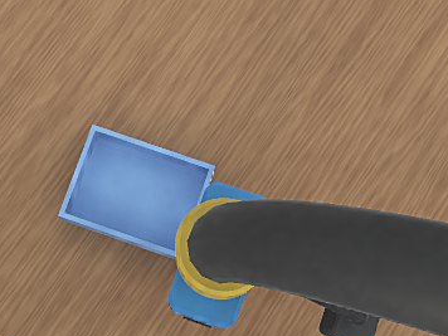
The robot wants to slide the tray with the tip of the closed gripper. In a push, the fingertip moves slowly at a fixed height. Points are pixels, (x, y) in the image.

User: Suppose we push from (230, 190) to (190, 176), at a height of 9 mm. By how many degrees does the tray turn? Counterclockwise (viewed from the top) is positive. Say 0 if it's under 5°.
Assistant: 8
